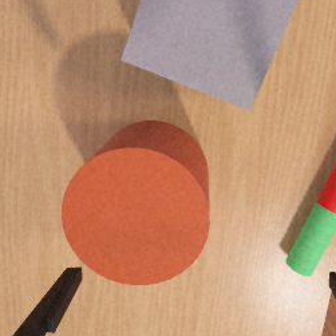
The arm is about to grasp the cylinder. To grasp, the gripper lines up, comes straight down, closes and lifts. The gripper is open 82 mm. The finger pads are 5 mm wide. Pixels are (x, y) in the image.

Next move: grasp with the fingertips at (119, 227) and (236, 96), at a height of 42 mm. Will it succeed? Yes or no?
No
